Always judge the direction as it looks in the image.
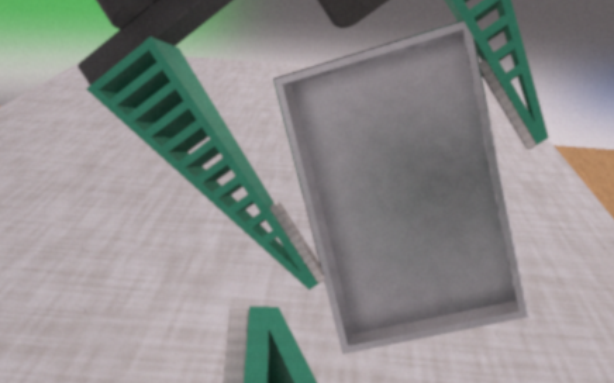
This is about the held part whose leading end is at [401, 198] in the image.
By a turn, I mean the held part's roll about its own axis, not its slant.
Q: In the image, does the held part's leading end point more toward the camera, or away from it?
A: Toward

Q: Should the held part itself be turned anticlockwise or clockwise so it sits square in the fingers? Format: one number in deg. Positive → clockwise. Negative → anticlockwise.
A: -19.2
